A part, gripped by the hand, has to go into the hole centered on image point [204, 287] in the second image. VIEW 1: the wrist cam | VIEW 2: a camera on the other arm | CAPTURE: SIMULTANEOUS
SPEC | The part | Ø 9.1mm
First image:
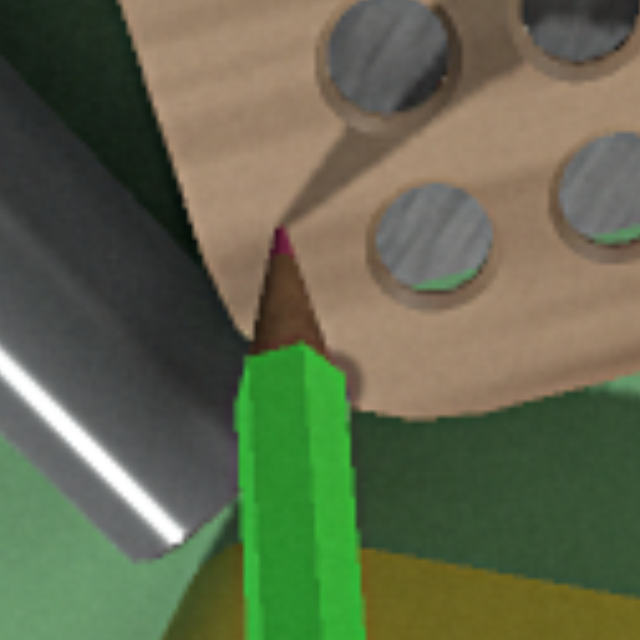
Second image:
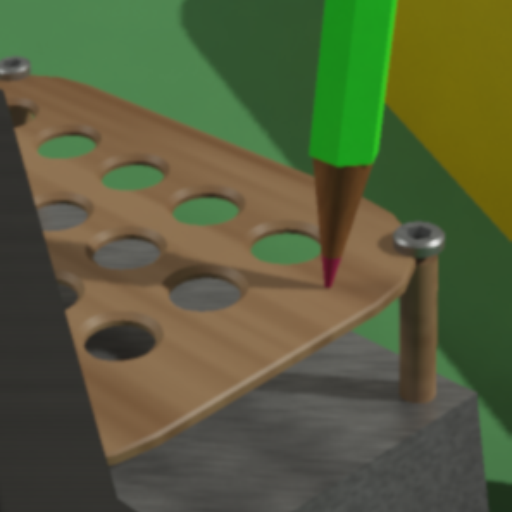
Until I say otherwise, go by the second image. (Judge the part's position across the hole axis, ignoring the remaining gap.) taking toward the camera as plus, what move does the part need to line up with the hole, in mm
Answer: -1.0 mm

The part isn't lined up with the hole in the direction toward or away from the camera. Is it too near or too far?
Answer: Too near

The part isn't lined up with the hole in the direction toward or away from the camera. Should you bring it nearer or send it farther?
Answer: Farther

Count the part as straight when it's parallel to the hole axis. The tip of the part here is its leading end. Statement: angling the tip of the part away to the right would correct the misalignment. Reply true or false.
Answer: true

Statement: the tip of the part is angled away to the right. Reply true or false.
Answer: false

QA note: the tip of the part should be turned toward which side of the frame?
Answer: Right

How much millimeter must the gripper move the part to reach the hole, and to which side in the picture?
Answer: 16.3 mm to the left

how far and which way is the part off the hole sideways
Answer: 16.3 mm right

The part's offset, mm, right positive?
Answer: 16.3 mm

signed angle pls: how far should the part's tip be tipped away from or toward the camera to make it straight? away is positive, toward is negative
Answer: +6°

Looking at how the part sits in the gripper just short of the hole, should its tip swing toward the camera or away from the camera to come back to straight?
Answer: Its tip should swing 6° away from the camera.

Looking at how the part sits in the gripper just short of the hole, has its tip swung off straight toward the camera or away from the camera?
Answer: Its tip has swung 6° toward the camera.
